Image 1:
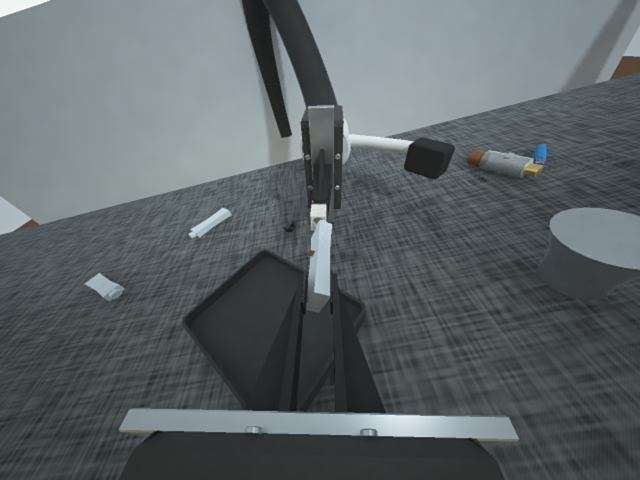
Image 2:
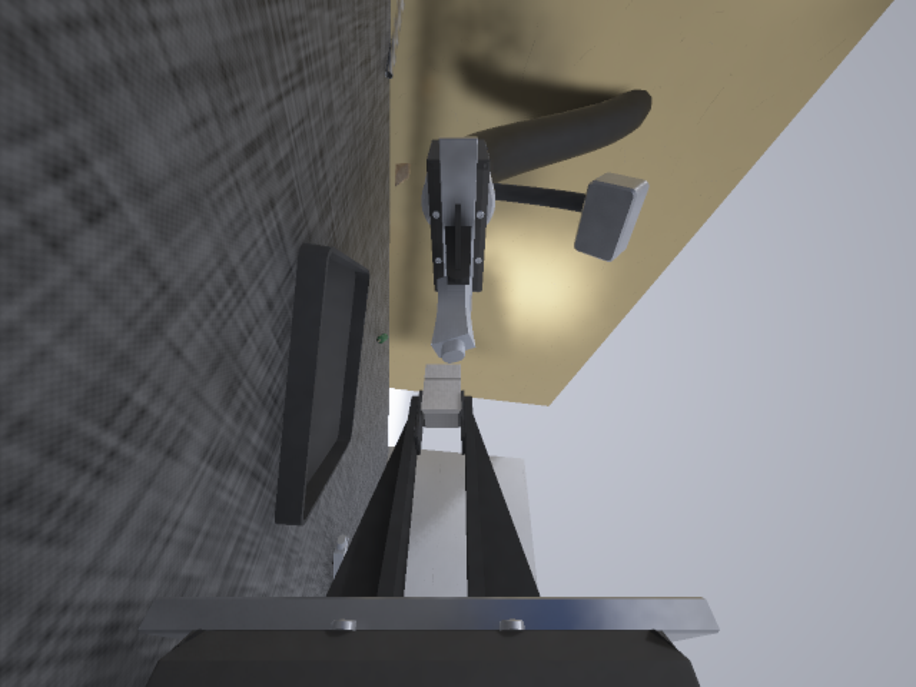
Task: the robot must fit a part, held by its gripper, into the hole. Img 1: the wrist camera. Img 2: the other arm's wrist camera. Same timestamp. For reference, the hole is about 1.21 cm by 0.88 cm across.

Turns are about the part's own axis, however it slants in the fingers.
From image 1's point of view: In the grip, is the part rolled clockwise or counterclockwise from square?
Clockwise
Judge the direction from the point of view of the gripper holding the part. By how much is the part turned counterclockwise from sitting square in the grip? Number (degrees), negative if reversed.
-22
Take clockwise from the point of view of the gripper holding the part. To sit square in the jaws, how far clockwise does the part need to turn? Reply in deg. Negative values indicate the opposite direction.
-22
